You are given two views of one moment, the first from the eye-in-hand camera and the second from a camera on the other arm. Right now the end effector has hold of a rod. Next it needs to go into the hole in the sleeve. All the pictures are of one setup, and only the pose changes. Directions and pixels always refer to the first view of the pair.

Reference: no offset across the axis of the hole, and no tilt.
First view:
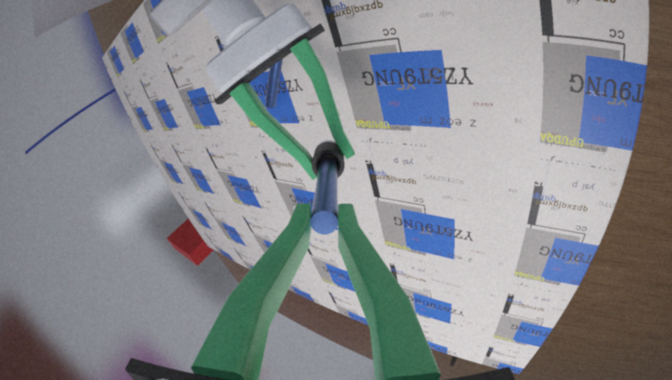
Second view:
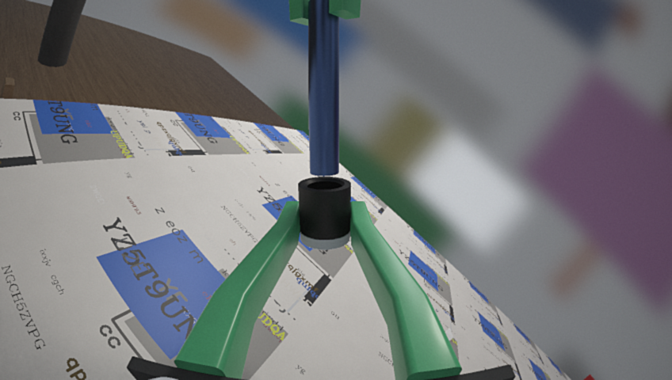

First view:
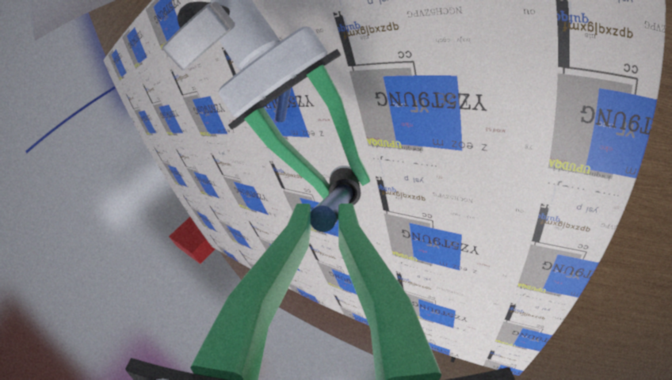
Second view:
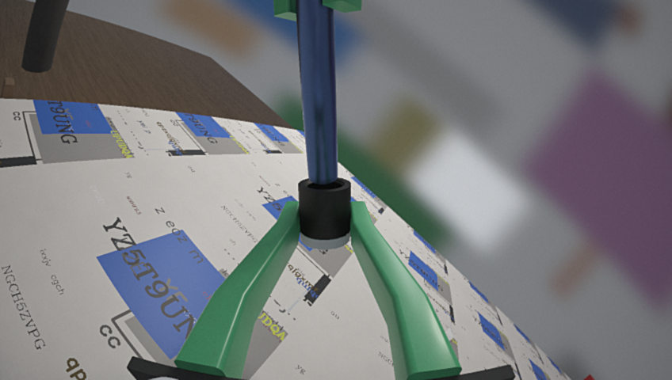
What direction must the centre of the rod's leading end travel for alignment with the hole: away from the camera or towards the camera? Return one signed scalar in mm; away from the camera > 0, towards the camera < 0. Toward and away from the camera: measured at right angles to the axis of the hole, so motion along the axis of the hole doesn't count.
3
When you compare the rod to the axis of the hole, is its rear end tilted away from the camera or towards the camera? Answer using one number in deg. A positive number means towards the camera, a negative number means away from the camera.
17
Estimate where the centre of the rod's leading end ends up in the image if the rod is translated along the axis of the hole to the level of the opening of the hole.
(343, 190)
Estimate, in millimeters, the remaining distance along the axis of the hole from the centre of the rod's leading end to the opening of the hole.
5 mm

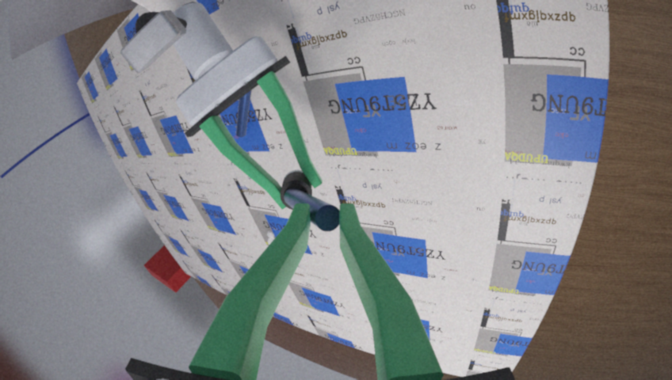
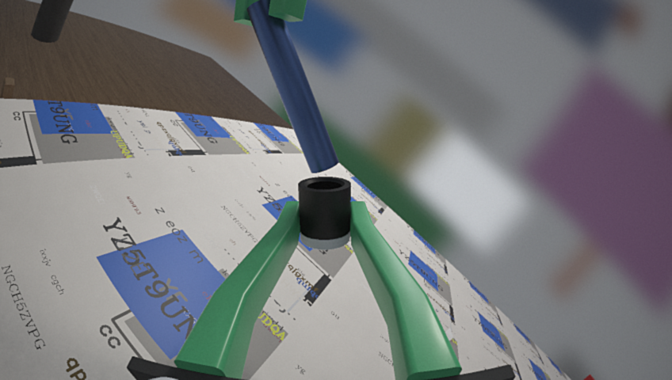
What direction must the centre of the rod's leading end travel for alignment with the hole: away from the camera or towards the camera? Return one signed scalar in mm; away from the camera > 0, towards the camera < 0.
2
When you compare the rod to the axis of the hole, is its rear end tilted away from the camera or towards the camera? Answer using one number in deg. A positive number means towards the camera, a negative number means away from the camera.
15
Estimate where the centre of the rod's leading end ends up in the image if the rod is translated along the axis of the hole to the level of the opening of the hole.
(293, 192)
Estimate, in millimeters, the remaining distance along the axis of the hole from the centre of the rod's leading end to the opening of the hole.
10 mm

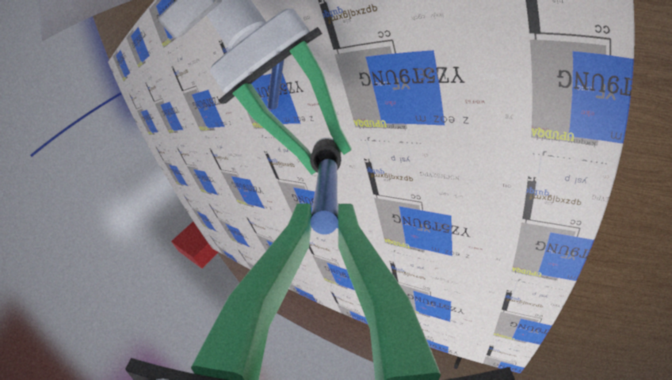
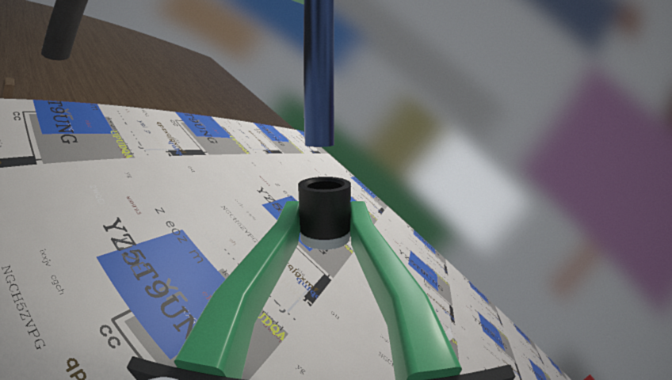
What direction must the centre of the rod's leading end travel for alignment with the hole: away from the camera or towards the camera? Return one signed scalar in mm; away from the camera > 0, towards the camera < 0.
0
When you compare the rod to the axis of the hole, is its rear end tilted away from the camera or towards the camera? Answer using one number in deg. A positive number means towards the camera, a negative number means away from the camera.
-1
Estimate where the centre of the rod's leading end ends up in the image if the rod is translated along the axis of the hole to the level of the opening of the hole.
(328, 160)
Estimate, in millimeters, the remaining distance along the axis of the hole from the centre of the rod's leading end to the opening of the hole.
21 mm
